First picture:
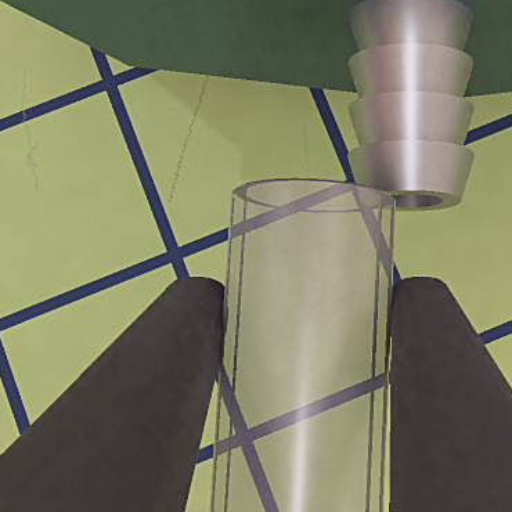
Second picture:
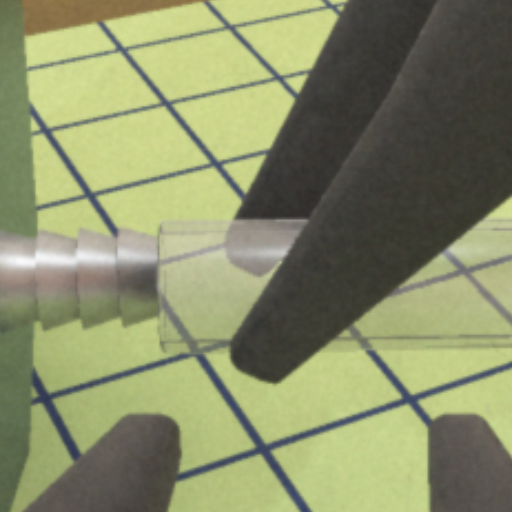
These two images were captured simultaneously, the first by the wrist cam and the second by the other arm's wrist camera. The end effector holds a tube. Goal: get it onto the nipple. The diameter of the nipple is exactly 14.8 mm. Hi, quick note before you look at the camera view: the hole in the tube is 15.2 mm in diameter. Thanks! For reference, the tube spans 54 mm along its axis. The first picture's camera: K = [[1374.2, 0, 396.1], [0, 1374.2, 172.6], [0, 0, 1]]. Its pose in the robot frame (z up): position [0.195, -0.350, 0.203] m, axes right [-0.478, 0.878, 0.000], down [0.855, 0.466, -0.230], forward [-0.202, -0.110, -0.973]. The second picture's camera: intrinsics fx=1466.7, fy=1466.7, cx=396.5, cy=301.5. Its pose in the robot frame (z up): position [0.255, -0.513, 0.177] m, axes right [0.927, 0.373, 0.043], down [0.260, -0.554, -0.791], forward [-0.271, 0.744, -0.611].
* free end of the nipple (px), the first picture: (411, 201)
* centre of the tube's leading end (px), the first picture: (313, 196)
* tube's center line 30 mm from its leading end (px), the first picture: (299, 472)
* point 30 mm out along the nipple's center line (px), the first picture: (411, 466)
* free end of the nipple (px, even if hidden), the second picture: (159, 276)
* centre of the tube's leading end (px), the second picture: (161, 287)
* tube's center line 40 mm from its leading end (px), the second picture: (451, 283)
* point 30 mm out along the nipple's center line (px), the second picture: (364, 269)
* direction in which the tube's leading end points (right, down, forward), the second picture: [-1.00, 0.01, -0.09]
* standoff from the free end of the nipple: 0.8 mm
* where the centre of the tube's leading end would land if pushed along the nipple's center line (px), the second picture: (155, 287)
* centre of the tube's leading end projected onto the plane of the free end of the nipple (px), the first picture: (313, 189)
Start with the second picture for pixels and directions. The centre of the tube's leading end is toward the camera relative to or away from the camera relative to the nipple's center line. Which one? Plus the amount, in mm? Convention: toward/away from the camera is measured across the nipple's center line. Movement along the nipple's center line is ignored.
toward, 12.4 mm
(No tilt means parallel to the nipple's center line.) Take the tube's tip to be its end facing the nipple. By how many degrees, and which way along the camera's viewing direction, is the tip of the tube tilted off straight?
2° away from the camera
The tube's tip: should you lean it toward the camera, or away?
toward
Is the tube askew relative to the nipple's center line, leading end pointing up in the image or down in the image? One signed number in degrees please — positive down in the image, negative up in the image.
-1
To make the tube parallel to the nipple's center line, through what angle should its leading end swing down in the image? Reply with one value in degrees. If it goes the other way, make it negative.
1
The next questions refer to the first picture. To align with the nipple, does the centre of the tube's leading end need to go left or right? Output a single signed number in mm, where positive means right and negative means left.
11.0
